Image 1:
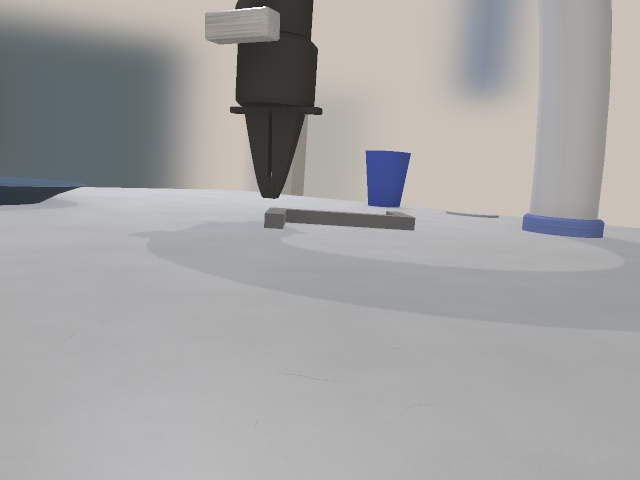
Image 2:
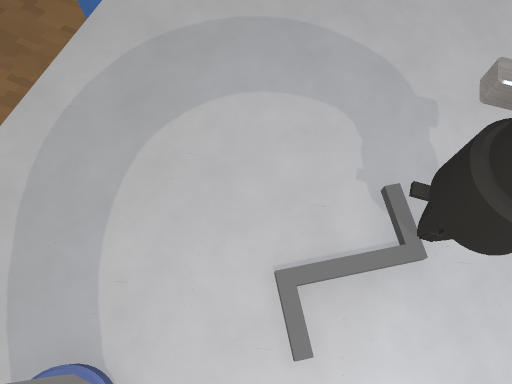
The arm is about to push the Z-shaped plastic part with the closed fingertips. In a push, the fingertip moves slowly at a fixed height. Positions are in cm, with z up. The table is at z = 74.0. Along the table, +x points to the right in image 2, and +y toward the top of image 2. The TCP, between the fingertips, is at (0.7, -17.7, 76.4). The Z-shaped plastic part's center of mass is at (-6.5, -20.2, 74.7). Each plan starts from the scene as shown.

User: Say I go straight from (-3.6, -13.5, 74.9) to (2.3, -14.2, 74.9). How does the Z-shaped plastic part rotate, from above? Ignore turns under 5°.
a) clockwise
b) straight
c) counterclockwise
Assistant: a

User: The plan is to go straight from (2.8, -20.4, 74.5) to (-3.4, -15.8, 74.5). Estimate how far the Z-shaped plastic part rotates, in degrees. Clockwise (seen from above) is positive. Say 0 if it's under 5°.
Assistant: -27

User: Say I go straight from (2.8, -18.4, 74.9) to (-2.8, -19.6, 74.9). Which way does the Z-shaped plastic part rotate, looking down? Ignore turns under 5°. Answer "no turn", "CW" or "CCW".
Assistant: no turn

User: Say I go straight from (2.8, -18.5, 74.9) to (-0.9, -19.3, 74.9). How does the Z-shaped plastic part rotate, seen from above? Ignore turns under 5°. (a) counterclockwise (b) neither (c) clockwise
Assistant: b

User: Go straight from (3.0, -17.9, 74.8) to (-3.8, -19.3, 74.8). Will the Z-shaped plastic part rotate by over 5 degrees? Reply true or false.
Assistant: false

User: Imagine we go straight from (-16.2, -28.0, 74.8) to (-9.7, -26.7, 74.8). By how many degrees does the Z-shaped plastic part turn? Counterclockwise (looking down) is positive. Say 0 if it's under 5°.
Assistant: 13

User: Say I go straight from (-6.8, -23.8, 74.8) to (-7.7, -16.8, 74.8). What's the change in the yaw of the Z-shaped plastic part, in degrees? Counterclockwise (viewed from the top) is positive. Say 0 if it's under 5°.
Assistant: -26

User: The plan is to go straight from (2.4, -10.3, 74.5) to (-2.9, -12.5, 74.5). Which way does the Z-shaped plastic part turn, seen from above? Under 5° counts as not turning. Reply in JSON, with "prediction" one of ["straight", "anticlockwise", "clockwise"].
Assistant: {"prediction": "anticlockwise"}

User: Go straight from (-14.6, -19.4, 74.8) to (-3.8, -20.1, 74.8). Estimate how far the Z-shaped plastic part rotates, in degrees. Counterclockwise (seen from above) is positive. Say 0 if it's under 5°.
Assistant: 0

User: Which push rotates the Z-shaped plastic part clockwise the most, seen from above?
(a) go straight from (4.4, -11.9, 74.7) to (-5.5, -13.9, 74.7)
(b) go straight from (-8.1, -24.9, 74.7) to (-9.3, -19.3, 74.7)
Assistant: (b)
